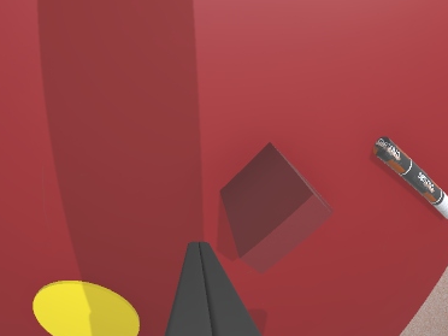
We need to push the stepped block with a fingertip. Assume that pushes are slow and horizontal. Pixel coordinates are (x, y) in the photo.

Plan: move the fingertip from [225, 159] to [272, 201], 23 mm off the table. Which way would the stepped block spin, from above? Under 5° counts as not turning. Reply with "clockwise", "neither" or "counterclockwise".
neither
